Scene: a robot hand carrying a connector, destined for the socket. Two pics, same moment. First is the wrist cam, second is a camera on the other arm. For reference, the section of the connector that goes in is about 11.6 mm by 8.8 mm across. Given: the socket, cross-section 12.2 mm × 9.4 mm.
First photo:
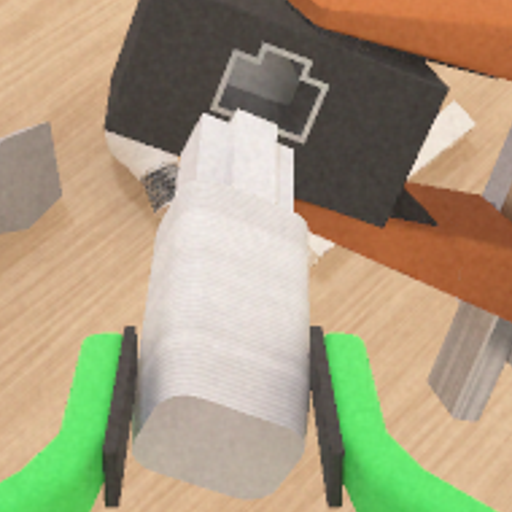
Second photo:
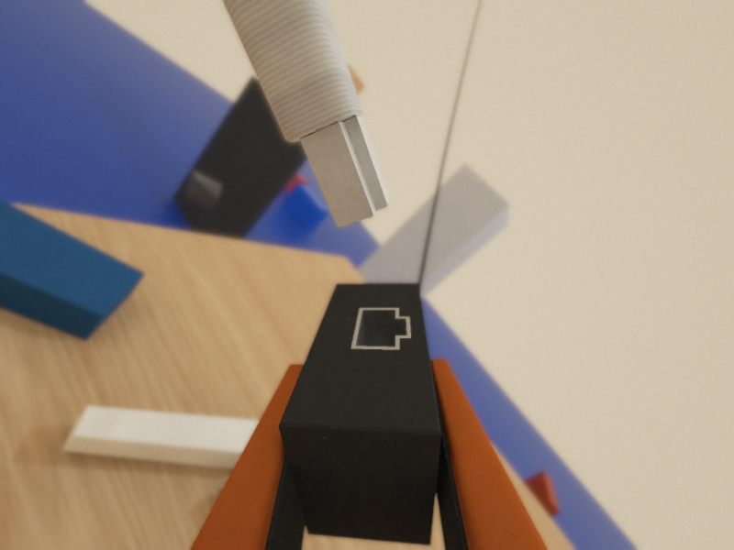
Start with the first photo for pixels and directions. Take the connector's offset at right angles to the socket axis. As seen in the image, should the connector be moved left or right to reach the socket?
Right
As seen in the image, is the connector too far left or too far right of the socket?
Too far left
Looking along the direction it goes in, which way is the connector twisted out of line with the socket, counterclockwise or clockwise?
It's twisted 3° clockwise out of line.
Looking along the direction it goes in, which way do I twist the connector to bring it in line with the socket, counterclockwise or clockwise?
Twist it 3° counterclockwise.
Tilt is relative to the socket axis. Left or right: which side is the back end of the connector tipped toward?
Left
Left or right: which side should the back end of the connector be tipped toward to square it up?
Right
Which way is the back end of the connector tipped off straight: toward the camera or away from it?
The back end is tipped away from the camera.
